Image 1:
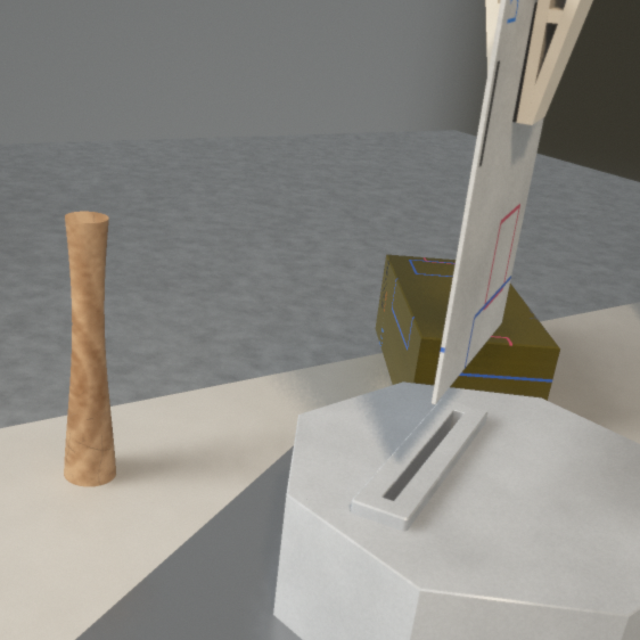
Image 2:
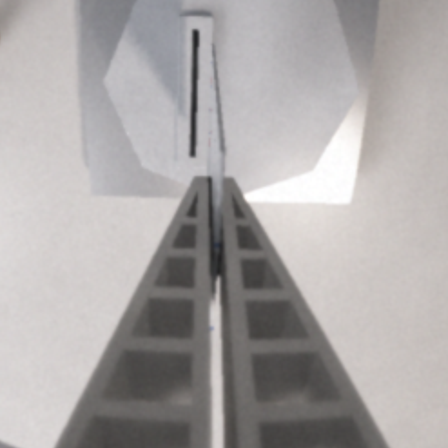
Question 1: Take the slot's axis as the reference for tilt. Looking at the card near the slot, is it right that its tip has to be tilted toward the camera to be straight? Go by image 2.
No
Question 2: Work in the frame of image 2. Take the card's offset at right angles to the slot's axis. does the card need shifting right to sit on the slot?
no
